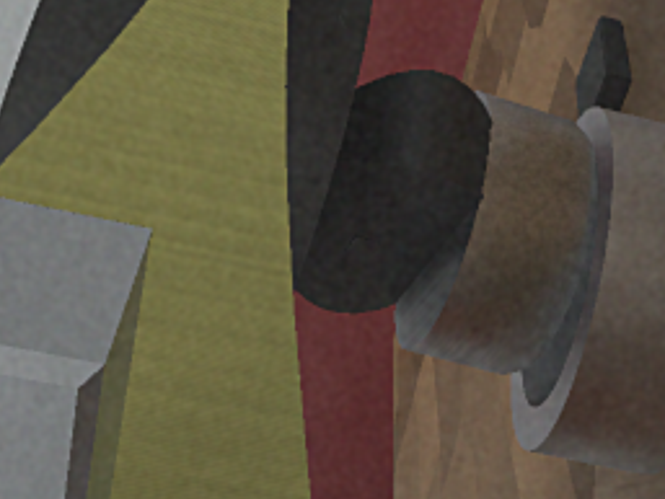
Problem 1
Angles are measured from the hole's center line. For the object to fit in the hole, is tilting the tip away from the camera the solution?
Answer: No
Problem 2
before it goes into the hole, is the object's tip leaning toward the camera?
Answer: no
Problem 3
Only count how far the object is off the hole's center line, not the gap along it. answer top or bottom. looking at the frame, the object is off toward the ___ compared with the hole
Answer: top
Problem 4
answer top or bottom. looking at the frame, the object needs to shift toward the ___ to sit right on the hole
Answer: bottom
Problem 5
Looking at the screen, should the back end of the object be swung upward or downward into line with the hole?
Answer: downward
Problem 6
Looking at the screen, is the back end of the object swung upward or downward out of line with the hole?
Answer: upward
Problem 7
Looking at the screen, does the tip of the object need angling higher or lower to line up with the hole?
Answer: Higher
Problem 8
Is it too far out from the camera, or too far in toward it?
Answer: Too far in toward the camera, 3.2 mm.
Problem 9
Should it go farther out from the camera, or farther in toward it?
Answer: Farther out from the camera, 3.2 mm.
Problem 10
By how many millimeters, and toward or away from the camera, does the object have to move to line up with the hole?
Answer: 3.2 mm away from the camera.
